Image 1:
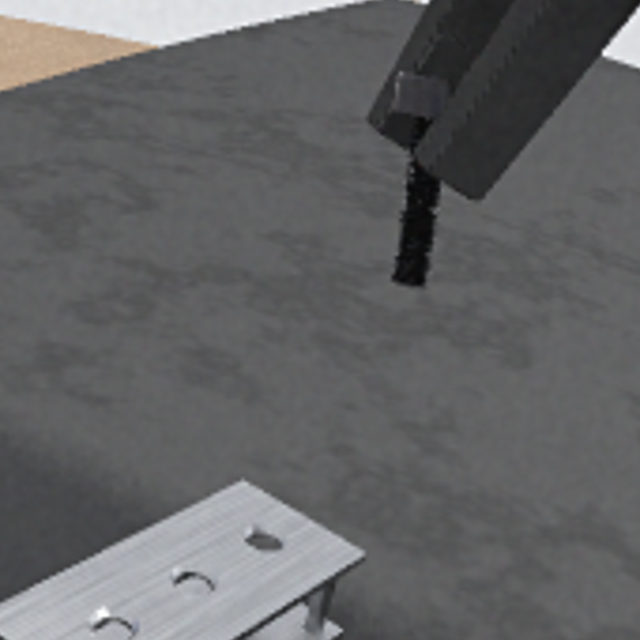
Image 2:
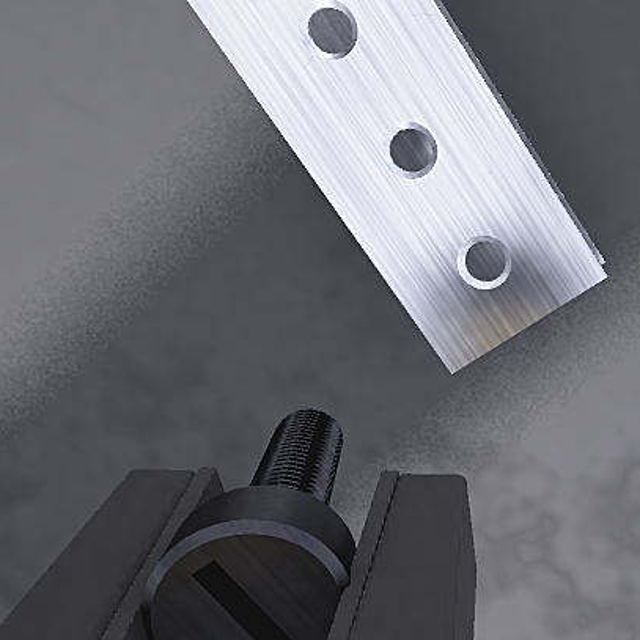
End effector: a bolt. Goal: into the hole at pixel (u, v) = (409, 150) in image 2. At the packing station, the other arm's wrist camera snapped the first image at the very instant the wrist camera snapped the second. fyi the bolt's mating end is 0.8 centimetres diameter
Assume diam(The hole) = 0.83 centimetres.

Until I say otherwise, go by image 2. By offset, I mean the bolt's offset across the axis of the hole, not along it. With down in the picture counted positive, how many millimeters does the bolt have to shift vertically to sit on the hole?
-34.4 mm
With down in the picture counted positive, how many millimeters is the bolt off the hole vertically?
34.4 mm
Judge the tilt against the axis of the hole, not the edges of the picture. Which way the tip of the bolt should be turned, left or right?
It should be turned to the right.
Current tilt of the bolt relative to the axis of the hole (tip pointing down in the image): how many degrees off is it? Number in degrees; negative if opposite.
-1
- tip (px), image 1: (409, 283)
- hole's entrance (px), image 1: (194, 578)
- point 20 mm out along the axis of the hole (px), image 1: (208, 503)
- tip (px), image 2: (309, 437)
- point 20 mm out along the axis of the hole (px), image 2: (385, 149)
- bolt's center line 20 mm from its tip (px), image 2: (287, 502)
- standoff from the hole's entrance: 71.9 mm
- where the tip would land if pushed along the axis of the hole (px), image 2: (420, 324)
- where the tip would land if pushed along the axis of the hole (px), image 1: (335, 570)
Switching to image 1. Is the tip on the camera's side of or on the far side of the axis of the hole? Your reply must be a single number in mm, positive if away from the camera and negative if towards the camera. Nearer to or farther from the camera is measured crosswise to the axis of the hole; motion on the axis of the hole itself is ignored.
15.9
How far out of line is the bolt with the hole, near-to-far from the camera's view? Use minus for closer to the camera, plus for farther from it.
+15.9 mm
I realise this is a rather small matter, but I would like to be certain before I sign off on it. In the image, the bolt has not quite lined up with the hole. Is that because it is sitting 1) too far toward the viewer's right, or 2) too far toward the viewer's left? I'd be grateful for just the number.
1
